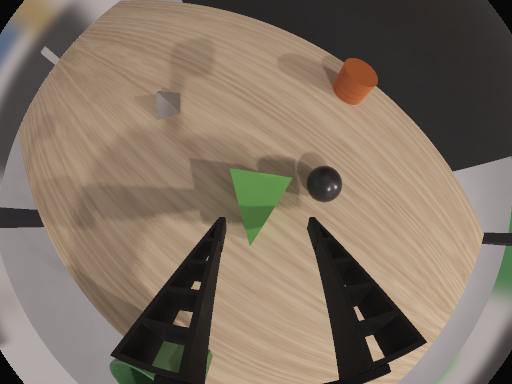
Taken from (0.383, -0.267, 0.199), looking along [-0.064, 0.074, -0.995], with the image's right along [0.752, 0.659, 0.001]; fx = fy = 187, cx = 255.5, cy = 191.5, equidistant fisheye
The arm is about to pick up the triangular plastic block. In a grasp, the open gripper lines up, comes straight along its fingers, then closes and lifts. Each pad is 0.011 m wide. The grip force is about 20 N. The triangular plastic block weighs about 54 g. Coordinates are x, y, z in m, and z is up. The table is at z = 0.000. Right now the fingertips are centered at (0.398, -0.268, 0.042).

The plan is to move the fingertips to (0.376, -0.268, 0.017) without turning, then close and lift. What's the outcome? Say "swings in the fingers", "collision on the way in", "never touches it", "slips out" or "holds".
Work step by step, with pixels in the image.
Open fingertips: (213, 206) and (284, 206)
Their height above the table: 0.017 m
Way in: clear.
The fingers overlap it by 0.019 m from their tips.
Width at the pads: 0.035 m
Once gripped, the pads press on it about 25° from head-on.
Weight: about 54 g
Center of mass: (257, 198)
The pads can hold that.
Answer: holds

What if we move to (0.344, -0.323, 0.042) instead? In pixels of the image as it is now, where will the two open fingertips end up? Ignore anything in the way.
(148, 225) and (218, 229)

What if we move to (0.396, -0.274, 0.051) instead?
(217, 226) and (304, 227)
